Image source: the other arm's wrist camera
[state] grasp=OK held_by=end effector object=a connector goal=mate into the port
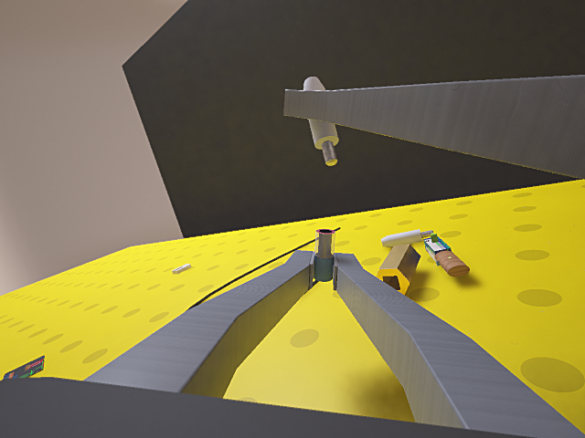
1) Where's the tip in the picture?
[332, 163]
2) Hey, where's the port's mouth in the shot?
[325, 231]
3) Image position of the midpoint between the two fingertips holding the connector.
[311, 105]
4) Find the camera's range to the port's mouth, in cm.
14.4 cm
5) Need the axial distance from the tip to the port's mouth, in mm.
31.8
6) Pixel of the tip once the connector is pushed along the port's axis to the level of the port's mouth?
[328, 230]
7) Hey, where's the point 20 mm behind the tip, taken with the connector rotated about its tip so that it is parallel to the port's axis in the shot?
[334, 117]
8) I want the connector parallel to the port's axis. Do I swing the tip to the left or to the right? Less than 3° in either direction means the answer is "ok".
Left
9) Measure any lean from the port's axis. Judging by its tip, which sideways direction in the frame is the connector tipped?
Right
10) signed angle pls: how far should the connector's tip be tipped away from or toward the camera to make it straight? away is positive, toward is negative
+29°
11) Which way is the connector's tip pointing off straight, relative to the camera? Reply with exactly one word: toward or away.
toward
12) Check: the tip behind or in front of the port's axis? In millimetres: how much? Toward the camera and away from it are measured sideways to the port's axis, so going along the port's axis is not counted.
1.4 mm behind
